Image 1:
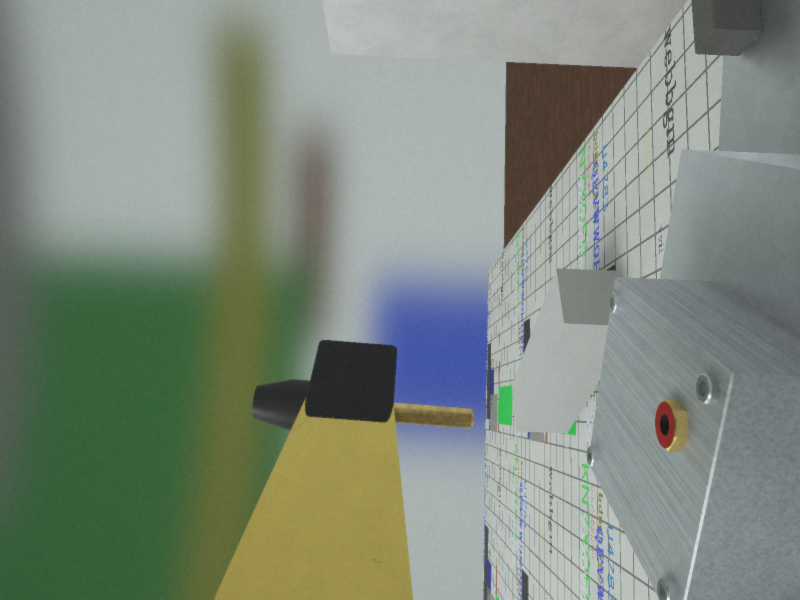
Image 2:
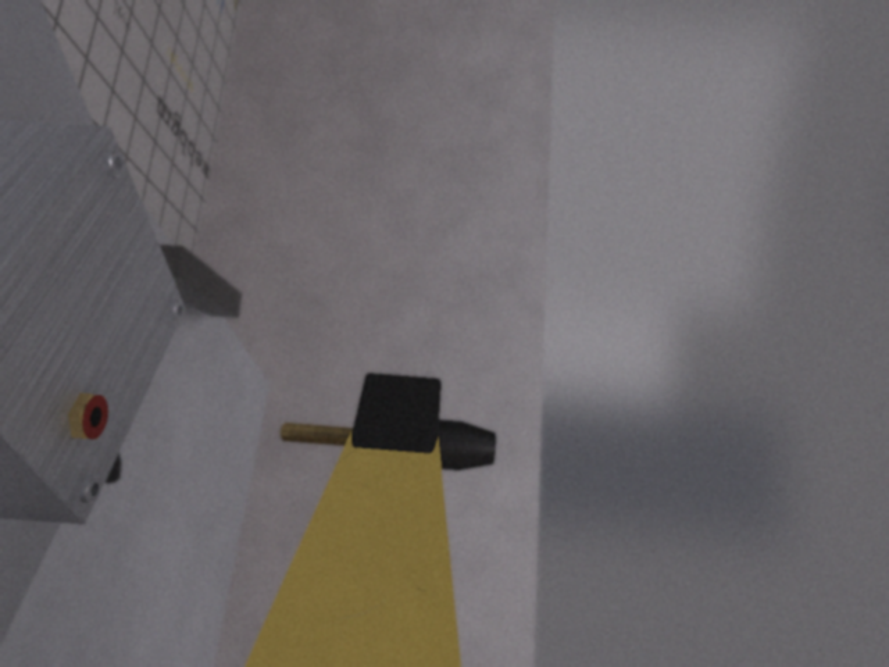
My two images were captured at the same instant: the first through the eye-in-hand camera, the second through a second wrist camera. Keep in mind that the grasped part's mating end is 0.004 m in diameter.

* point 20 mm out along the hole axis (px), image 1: x=566, y=420
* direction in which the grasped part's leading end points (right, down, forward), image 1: [1.00, 0.08, 0.01]
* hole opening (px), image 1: x=664, y=424
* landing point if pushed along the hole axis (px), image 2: x=94, y=418
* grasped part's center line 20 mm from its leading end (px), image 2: x=379, y=439
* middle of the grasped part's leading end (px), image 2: x=281, y=431
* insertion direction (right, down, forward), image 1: [1.00, 0.04, 0.01]
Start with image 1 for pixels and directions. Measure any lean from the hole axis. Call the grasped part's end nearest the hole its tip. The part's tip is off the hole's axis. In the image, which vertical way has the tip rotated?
Down
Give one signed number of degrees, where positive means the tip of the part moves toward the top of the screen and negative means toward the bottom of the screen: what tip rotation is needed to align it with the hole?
2.2
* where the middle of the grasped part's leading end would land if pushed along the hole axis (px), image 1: x=665, y=426
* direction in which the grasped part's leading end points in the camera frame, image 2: [-1.00, -0.08, -0.01]
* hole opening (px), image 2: x=95, y=416
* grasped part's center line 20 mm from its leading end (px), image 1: x=374, y=411
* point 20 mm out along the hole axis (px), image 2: x=191, y=423
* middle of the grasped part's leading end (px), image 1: x=473, y=419
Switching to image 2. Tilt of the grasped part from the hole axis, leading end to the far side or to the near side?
near side
